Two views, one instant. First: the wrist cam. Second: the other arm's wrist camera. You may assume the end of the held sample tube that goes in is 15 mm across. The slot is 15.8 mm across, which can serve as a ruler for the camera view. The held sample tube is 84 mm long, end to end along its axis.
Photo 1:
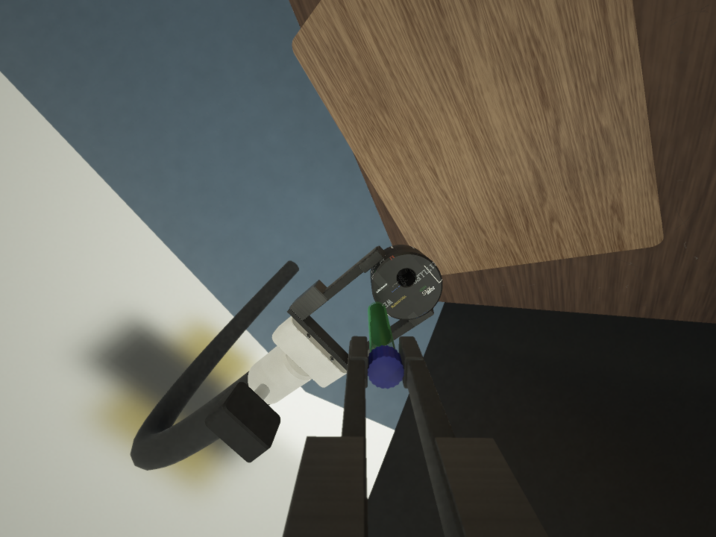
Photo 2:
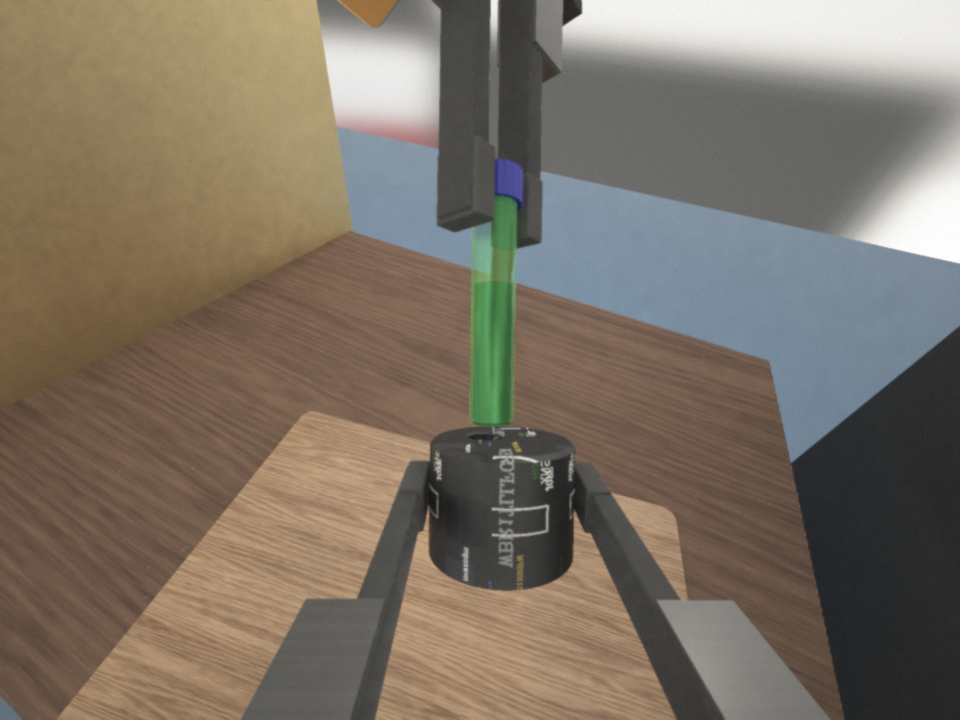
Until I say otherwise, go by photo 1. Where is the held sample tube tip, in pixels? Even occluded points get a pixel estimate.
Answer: (376, 310)
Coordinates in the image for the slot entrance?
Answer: (406, 277)
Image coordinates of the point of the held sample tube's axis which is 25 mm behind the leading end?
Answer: (378, 323)
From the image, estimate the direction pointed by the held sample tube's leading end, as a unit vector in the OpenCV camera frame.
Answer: [0.01, -0.23, 0.97]
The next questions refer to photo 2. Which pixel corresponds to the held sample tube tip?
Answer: (491, 422)
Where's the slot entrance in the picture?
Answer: (484, 436)
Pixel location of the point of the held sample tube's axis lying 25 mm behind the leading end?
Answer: (492, 349)
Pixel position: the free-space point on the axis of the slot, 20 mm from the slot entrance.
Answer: (485, 390)
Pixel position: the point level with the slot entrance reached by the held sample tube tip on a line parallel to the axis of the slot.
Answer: (490, 457)
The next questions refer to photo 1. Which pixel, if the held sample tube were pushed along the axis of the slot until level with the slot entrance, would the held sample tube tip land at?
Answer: (376, 304)
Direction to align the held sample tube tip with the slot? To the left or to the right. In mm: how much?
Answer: 31.4 mm right
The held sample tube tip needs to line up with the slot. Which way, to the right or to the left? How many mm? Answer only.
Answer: 31.4 mm right
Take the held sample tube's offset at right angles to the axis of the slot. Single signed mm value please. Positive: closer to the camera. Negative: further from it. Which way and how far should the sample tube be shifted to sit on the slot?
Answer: 14.3
